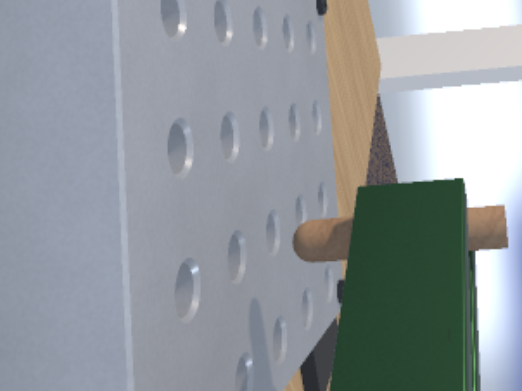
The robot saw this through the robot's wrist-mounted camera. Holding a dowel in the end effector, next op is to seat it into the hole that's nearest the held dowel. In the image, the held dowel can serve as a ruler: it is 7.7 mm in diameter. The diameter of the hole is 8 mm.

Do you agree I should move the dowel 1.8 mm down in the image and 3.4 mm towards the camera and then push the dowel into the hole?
Yes. It's already straight, so go ahead.
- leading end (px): (293, 242)
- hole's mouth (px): (237, 257)
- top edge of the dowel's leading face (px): (293, 232)
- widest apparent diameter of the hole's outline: 45 px
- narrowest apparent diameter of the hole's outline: 15 px
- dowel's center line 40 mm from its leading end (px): (506, 226)
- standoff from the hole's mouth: 9.7 mm
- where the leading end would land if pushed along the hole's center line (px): (243, 246)
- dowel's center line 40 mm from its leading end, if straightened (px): (506, 226)
